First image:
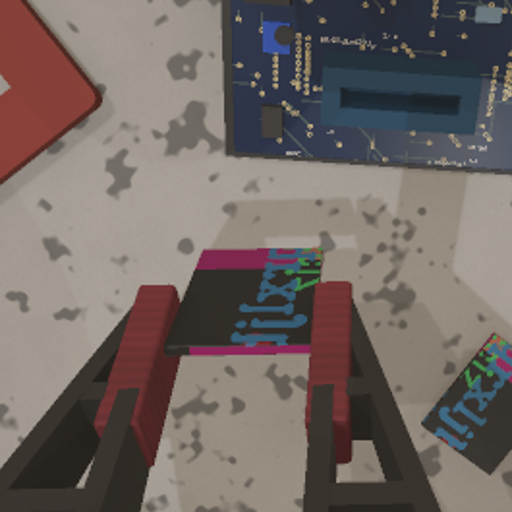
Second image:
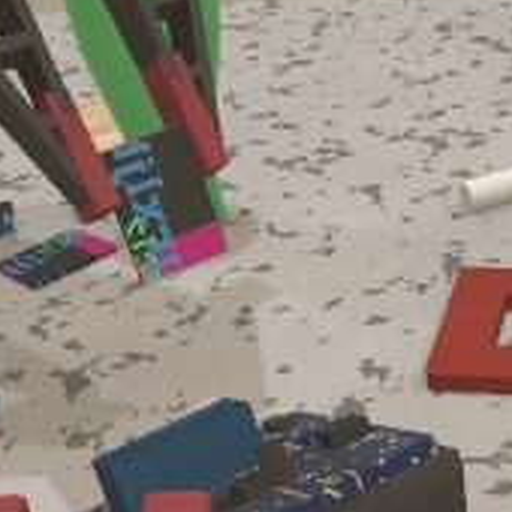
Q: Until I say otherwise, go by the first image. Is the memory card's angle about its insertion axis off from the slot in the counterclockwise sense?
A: Yes.
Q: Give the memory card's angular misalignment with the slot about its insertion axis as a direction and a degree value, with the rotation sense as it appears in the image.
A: anticlockwise 5 deg
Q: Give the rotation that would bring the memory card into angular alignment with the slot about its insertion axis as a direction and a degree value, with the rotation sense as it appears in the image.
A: clockwise 5 deg
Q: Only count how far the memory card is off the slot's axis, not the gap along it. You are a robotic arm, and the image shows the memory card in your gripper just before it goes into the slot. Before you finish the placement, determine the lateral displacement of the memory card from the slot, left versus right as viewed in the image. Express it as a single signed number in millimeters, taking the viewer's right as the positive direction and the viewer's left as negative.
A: -25.1 mm
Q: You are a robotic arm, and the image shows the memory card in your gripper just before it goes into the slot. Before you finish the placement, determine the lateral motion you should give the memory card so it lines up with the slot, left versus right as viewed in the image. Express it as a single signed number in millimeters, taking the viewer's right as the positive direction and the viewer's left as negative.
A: +25.1 mm
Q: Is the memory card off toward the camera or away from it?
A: away
